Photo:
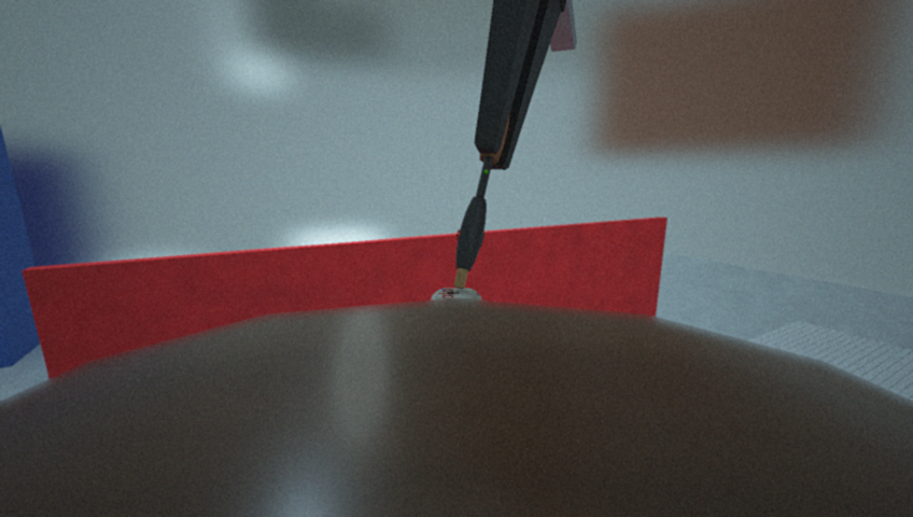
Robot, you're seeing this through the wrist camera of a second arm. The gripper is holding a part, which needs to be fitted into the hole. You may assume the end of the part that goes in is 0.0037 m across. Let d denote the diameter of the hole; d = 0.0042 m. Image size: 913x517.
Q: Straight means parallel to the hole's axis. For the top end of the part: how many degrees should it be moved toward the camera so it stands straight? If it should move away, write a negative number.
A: +23°
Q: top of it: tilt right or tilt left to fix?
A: left
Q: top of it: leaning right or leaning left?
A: right
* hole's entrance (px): (452, 292)
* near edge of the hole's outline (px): (452, 294)
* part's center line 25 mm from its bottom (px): (474, 219)
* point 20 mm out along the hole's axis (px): (452, 233)
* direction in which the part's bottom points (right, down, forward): [-0.23, 0.96, -0.18]
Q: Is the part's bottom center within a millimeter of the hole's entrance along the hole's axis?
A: yes
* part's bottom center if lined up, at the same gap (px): (452, 290)
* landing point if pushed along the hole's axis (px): (458, 289)
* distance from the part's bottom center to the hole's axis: 4 mm
